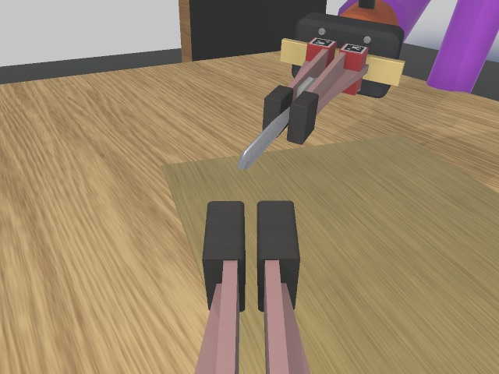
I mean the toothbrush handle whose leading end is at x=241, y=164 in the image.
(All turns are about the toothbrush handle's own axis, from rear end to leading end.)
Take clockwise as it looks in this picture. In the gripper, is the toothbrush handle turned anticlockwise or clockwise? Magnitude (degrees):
15 degrees clockwise

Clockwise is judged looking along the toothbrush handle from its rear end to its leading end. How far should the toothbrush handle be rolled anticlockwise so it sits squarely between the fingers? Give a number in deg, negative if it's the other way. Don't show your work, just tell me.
-15

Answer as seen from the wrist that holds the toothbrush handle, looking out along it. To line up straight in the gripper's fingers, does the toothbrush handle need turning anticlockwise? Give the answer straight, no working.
no

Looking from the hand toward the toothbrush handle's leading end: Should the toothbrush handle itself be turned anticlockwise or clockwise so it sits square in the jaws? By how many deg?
15 degrees clockwise
